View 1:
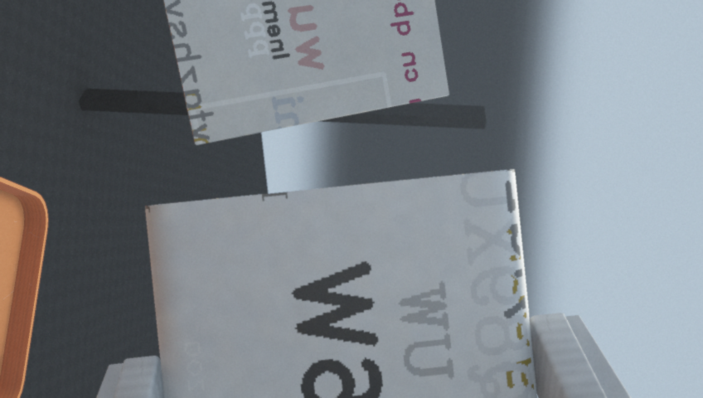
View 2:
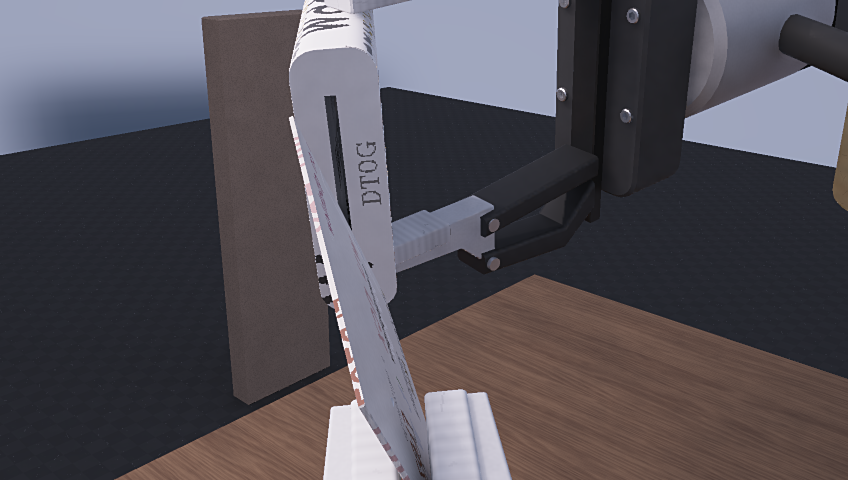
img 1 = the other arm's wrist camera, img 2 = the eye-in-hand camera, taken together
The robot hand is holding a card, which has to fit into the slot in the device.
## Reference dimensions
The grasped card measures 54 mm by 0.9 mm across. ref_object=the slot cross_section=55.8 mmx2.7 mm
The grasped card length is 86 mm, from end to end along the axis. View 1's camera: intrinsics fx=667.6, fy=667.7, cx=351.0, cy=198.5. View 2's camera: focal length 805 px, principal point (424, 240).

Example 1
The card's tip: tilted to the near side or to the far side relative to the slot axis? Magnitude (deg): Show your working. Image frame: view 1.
Tip at (329, 118)
20 mm back along its center line: (311, 17)
If it were straight, that would be at (319, 19)
The difference has a component of 4.3 px to the near side
At about 1.38 px/mm, that's 4.3 / 1.38 = 3.1 mm
Its tail end leans asin(3.1 / 20) = 9° that way, so its tip points to the far side
Answer: 9 deg to the far side

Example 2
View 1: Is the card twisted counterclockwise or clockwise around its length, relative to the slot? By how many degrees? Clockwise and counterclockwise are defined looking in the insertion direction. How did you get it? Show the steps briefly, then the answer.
Across its tip, its midline runs from (202, 143) to (442, 96)
Matched to the slot, that would run from (203, 142) to (454, 95)
So it's rolled about 17° counterclockwise
Answer: 17 deg counterclockwise

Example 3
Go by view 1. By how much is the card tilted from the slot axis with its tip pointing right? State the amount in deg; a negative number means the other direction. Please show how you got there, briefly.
Tip at (329, 118)
20 mm back along its center line: (311, 17)
If it were straight, that would be at (319, 19)
The difference has a component of 8.7 px left
At about 5.05 px/mm, that's 8.7 / 5.05 = 1.7 mm
Its tail end leans asin(1.7 / 20) = 5° that way, so its tip points right
Answer: +5

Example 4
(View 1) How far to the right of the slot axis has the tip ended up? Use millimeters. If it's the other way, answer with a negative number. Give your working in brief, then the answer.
Tip at (329, 118), slot at (314, 190)
Gap along the axis ≈ 13.9 mm
Pushed straight in, it lands at (336, 187)
Its miss has a component of 22.2 px right
Scale that way ≈ 4.99 px/mm
Offset = 22.2 / 4.99 = 4.4 mm
Answer: +4.4

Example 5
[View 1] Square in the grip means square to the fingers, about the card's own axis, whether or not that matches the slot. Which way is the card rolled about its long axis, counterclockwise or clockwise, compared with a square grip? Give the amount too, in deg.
17 deg counterclockwise
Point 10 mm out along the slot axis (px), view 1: (309, 140)
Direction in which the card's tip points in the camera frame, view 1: [0.18, 0.97, 0.16]
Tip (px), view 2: (340, 213)
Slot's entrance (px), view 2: (343, 203)
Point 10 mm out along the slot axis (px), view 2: (342, 222)
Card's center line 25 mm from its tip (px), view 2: (359, 276)
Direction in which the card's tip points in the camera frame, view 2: [-0.24, -0.54, 0.81]
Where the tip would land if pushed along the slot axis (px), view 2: (341, 186)
